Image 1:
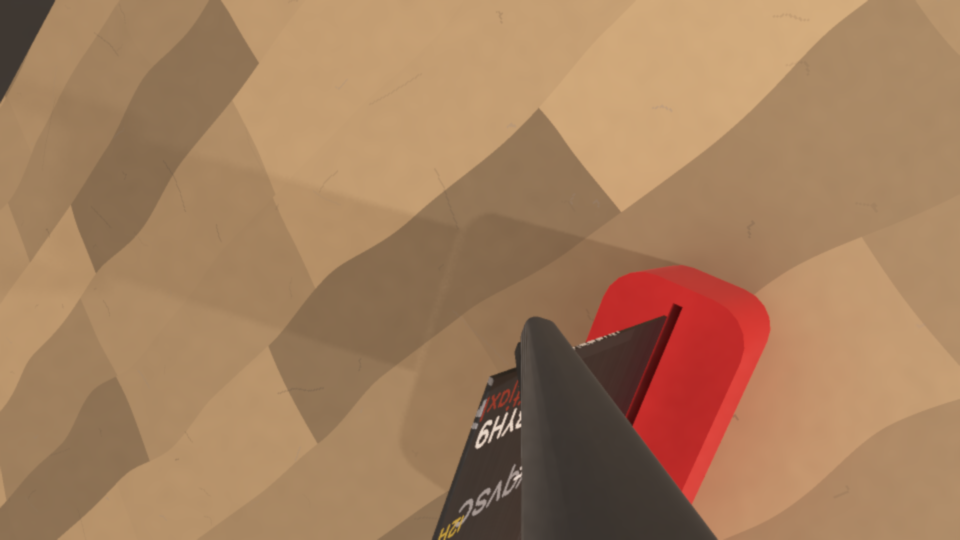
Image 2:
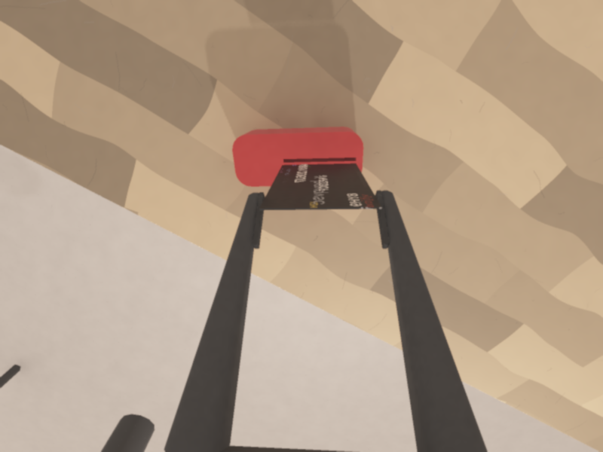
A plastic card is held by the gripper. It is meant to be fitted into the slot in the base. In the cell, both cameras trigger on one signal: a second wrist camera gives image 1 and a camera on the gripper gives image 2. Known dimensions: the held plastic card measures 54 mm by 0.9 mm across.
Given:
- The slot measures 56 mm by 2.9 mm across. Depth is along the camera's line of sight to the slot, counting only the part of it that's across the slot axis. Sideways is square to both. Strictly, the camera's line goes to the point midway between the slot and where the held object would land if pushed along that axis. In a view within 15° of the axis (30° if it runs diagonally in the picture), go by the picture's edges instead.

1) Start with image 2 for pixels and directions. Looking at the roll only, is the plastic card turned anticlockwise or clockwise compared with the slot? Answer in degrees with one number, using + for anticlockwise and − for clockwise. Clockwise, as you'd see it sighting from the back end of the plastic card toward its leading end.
0

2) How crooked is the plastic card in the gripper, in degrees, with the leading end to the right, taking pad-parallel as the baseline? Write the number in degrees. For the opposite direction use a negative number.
0

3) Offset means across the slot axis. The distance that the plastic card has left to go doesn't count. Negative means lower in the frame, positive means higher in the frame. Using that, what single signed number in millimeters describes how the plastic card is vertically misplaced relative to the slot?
-0.9 mm

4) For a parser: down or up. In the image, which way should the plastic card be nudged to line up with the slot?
up

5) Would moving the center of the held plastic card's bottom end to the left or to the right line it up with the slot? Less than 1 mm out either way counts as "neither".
neither

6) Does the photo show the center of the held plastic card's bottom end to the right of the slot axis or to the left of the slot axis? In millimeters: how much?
left, 0.4 mm
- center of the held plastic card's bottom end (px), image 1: [627, 406]
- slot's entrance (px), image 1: [640, 395]
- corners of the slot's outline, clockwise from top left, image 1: [673, 302], [682, 307], [609, 481], [600, 476]
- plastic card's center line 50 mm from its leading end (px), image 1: [541, 460]
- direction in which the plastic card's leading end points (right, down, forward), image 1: [0.54, -0.05, 0.84]
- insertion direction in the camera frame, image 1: [0.54, -0.06, 0.84]
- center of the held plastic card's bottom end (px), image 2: [318, 164]
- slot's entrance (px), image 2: [319, 160]
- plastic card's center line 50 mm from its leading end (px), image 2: [319, 184]
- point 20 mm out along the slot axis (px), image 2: [319, 166]
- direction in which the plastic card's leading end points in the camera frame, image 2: [0.05, -0.41, 0.91]
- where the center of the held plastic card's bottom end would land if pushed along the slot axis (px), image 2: [318, 161]
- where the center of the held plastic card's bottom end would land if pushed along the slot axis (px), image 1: [642, 397]
